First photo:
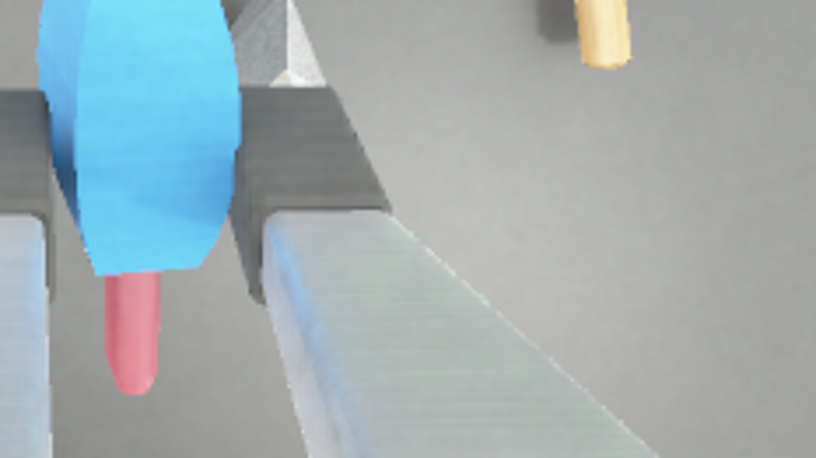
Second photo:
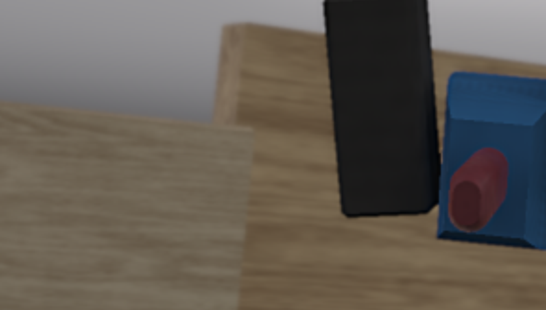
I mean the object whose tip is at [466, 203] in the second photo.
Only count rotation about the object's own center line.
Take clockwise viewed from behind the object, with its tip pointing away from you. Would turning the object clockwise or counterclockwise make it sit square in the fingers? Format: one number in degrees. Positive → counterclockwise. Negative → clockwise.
-9
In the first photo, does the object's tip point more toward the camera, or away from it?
Away
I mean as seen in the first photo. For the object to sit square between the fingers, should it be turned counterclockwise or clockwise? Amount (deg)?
Clockwise, 9°
